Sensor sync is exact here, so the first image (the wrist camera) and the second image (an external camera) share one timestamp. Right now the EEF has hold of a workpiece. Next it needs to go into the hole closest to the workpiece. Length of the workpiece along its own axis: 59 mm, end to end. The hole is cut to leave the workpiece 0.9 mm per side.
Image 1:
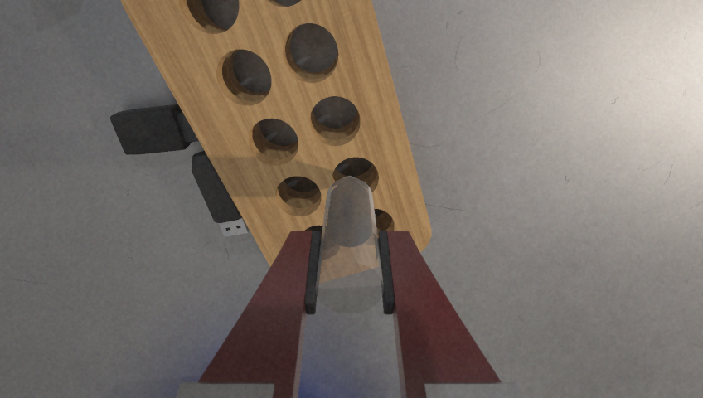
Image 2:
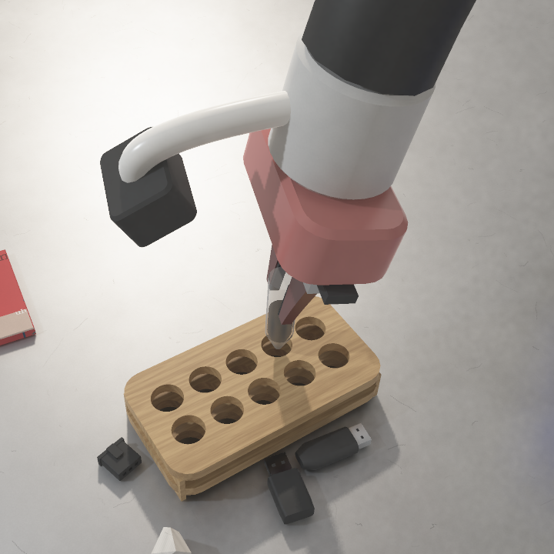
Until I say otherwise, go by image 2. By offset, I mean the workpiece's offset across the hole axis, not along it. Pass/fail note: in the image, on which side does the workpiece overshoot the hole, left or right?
Right

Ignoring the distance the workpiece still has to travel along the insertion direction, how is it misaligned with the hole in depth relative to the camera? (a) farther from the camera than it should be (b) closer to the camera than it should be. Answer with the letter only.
b

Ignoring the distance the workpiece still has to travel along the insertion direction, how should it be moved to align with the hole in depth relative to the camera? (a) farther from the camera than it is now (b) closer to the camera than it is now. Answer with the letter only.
a

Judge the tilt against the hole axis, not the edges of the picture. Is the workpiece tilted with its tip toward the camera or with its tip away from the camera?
It's tilted 2° with its tip away from the camera.

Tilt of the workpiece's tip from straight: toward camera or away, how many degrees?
Away, 2°
